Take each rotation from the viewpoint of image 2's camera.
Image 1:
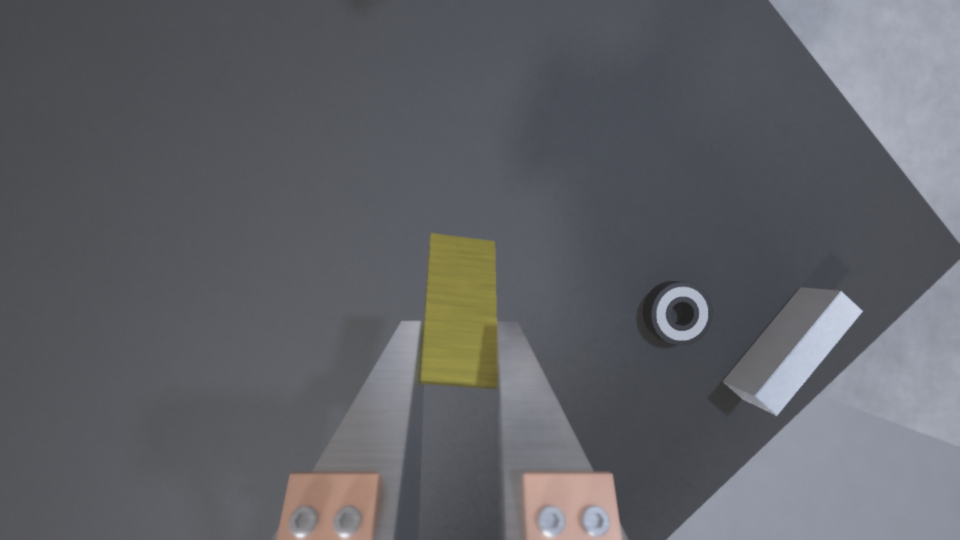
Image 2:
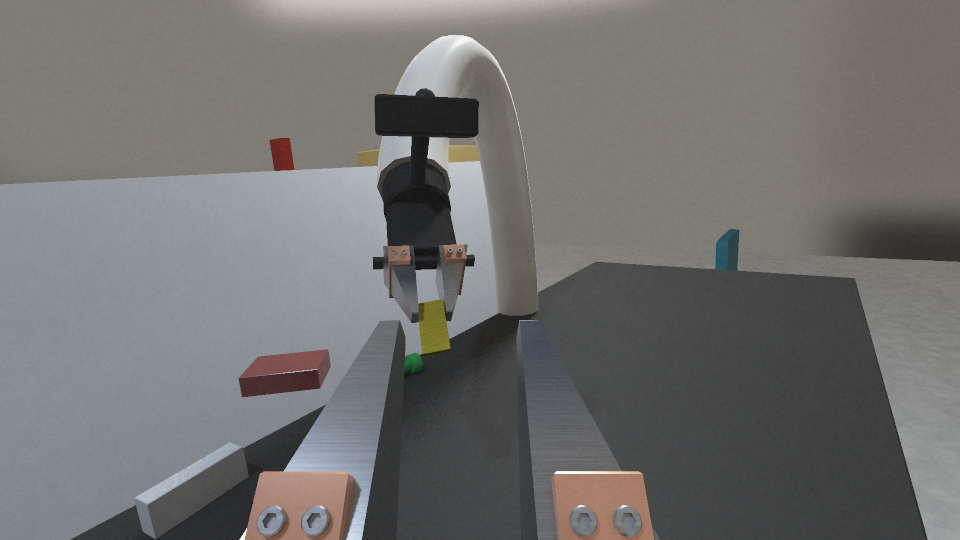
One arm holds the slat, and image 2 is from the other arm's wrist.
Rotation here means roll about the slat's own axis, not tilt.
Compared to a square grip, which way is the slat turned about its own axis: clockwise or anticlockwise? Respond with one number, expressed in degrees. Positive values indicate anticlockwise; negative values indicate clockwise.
12.4
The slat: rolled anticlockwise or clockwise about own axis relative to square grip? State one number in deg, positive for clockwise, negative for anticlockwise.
-12.4
